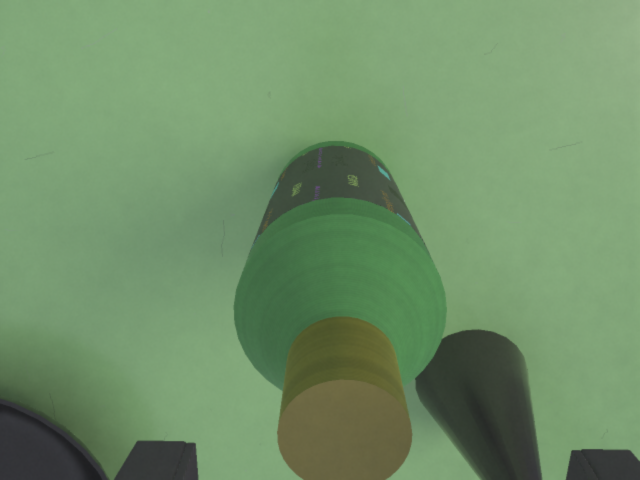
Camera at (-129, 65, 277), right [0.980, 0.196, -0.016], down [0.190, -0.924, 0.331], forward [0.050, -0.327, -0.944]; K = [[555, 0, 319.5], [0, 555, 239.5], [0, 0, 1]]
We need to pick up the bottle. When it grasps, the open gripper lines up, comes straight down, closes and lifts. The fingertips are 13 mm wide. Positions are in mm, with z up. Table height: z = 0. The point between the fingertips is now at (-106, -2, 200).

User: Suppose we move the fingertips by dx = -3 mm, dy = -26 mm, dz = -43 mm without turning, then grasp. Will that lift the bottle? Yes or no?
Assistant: No

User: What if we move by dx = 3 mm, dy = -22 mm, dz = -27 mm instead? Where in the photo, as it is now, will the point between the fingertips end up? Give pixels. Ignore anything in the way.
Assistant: (359, 466)

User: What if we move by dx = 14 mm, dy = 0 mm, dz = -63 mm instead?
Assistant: (408, 319)
